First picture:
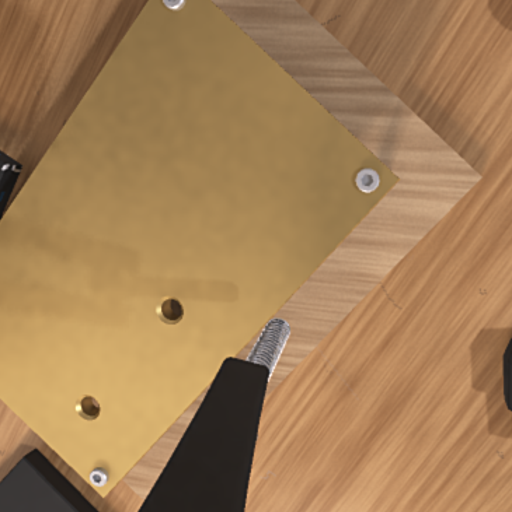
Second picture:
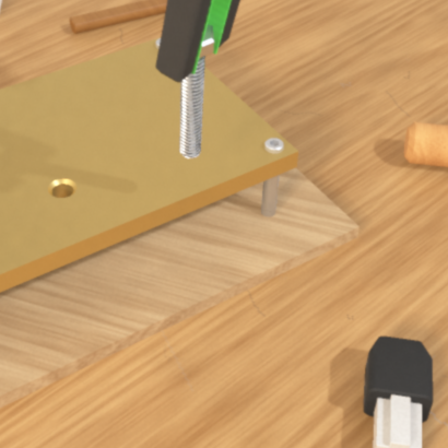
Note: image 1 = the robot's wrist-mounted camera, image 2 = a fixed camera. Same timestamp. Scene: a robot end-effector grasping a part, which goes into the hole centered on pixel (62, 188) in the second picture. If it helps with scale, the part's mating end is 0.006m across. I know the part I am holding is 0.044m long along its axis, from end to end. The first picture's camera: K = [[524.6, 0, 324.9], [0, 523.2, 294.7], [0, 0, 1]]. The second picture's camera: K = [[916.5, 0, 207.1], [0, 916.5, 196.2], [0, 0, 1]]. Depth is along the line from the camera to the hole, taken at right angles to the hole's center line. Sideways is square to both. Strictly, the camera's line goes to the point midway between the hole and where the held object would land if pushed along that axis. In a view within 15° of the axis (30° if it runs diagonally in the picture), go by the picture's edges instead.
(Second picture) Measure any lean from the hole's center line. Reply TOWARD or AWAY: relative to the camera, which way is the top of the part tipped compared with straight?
TOWARD
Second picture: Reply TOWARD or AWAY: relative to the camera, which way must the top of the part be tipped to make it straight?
AWAY
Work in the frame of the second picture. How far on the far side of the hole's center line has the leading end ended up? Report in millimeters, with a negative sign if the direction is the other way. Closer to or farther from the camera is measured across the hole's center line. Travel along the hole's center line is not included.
-11.6
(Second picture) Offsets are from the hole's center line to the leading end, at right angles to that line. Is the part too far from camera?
No
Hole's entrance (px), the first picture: (169,310)
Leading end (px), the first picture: (278,328)
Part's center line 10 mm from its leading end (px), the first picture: (268,347)
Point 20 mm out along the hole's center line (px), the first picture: (131,327)
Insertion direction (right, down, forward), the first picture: [0.19, -0.19, 0.96]
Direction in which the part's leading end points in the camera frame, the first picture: [0.13, -0.36, 0.93]
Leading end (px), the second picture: (190,150)
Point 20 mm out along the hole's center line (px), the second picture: (56,135)
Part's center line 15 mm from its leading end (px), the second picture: (191,113)
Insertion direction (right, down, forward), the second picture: [-0.02, 0.74, 0.67]
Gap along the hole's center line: 21.5 mm
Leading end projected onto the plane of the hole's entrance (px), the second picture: (189,208)
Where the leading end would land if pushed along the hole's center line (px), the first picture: (300,308)
